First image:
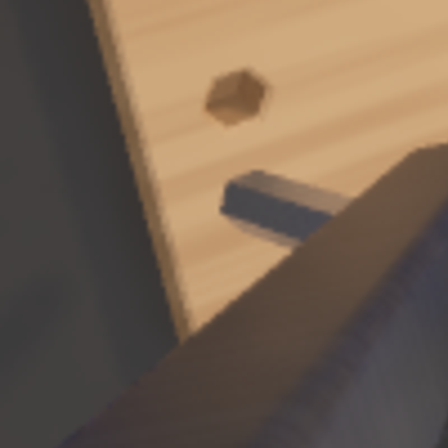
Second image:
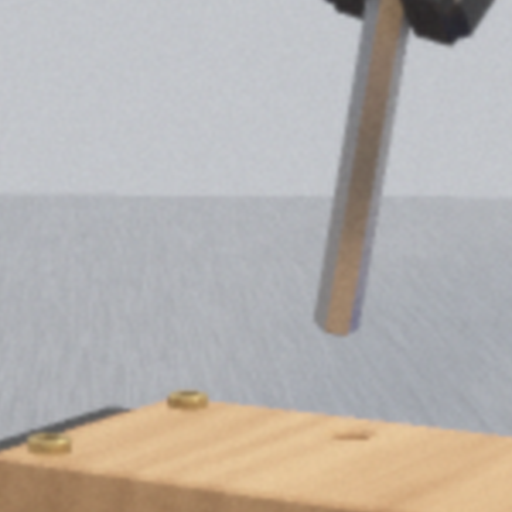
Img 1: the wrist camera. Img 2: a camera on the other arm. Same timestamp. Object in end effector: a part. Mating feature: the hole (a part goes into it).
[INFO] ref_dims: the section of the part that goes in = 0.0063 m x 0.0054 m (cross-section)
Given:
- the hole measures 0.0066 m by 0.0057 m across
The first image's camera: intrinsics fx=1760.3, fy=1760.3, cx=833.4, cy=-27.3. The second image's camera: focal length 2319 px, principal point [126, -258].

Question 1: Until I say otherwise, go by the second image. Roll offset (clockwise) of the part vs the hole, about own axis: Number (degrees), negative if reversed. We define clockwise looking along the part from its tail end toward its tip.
1
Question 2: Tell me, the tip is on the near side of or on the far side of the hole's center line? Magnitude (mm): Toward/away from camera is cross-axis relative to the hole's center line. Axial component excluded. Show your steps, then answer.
The second image: tip at [335, 327], hole at [350, 433]
The first image: tip at [247, 199], hole at [238, 101]
Let g be the gap along the axis, d the offset away from the second image's camera, and s the offset to the right in the second image
s ≈ -1.9 mm
In the second image it looks 13.6 mm out along the axis: 0.98 g + 0.19 d = 13.6
In the first image it looks -5.6 mm across the axis (right is positive): -1.0 d - 0.03 s = -5.6
Solving: g = 12.8 mm, d = 5.7 mm
=> far side, 5.7 mm
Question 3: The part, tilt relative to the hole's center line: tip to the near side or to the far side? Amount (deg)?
far side, 14 deg
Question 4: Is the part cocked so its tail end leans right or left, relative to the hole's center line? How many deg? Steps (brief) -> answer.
Tip at [335, 327]
30 mm back along its center line: [371, 114]
If it were straight, that would be at [335, 101]
The difference has a component of 36.0 px right
At about 7.46 px/mm, that's 36.0 / 7.46 = 4.8 mm
Its tail end leans asin(4.8 / 30) = 9° that way, so its tip points left
=> right, 9 deg
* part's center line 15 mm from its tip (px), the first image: [313, 221]
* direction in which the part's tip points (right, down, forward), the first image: [-0.66, -0.04, 0.75]
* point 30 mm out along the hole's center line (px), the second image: [349, 201]
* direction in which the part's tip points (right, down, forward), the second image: [-0.14, 0.98, 0.16]
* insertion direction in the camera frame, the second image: [-0.01, 1.00, -0.09]
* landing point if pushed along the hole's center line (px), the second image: [335, 424]
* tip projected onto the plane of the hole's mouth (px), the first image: [206, 149]
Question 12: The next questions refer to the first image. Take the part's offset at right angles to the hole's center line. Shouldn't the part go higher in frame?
Yes
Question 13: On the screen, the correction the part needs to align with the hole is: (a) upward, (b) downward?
(a) upward
